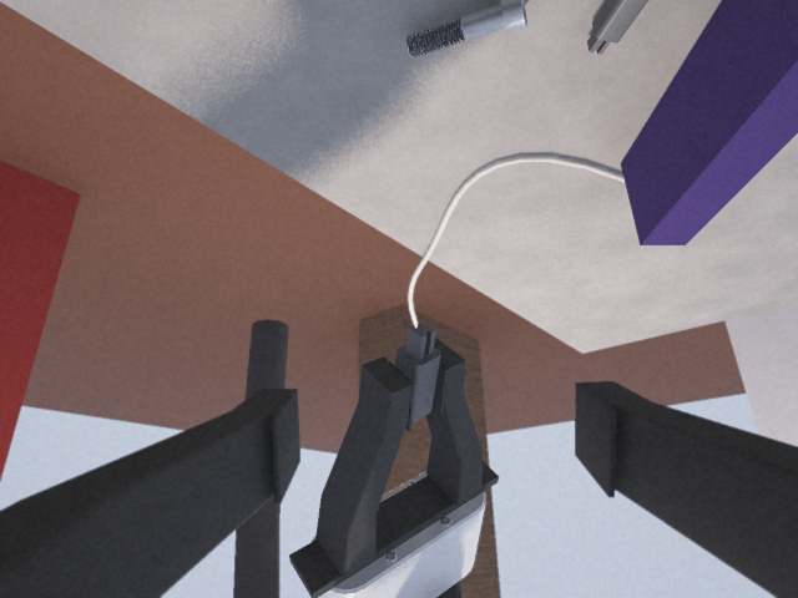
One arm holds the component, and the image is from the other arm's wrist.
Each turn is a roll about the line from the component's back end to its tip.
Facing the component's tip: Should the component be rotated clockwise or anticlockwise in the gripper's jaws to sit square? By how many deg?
clockwise, 8°

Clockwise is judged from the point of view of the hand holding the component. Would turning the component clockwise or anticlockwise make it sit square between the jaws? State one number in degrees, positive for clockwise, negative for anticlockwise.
-8
